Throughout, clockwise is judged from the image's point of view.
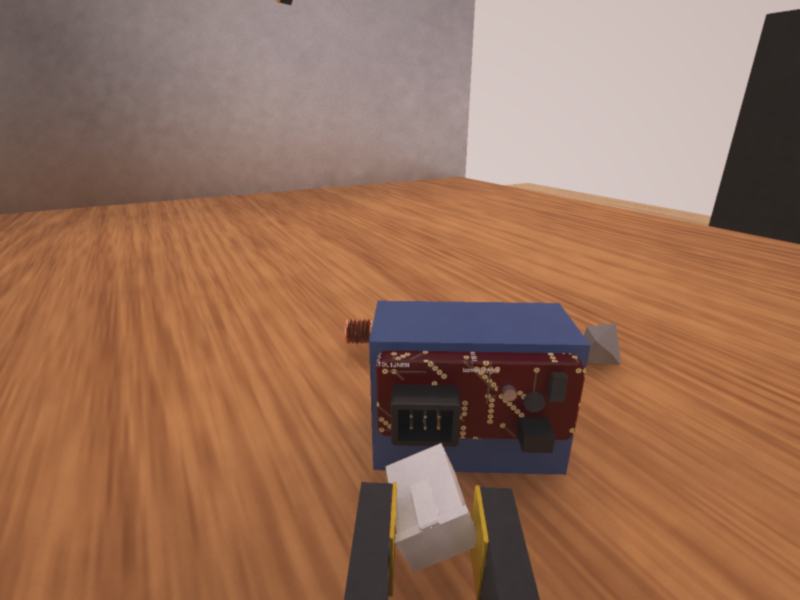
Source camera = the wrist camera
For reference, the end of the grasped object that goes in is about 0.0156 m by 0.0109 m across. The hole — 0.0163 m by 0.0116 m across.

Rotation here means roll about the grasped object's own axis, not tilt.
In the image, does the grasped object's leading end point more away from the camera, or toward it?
away

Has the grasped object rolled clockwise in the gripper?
no

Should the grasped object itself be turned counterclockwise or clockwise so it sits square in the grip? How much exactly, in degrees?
23 deg clockwise
